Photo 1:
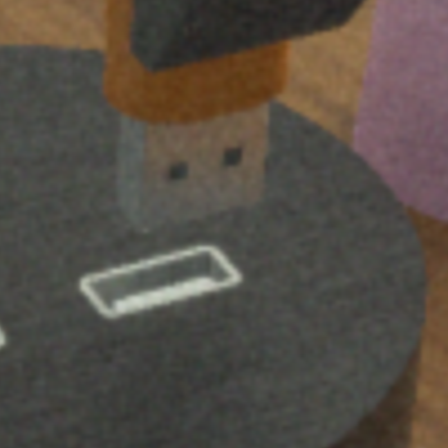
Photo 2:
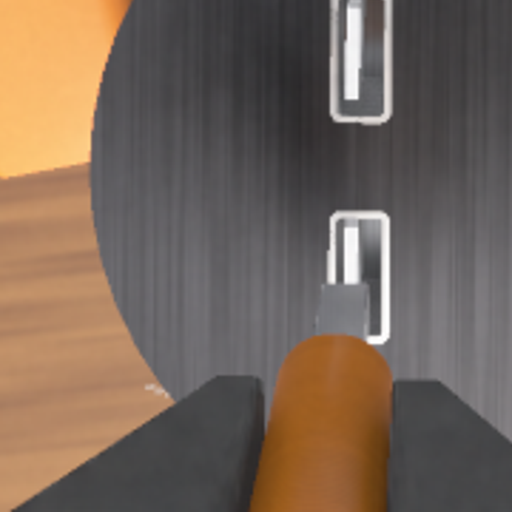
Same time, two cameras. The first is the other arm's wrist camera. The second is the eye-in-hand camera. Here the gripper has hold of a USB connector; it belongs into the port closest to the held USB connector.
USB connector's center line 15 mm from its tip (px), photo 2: (332, 443)
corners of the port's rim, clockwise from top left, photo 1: (85, 282), (208, 250), (234, 278), (109, 312)
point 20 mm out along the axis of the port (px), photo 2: (346, 394)
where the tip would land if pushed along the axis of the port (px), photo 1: (186, 280)
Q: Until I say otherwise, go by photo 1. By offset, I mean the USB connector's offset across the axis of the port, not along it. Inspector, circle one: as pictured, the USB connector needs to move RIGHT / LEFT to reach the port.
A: Left
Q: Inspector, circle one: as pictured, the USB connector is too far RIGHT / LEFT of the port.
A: Right
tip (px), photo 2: (344, 343)
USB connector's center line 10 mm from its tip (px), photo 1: (194, 109)
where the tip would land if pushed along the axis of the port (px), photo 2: (350, 298)
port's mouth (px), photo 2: (359, 277)
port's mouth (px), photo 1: (159, 280)
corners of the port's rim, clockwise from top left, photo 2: (336, 217), (383, 218), (382, 337), (335, 336)
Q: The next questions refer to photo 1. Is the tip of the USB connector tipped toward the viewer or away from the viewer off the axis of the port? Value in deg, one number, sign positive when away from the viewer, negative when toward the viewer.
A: 0
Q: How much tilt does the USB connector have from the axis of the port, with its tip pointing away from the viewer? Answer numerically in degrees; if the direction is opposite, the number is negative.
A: 0
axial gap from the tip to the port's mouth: 8.2 mm
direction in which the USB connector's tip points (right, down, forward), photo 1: [0.07, 0.83, 0.55]
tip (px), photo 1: (190, 205)
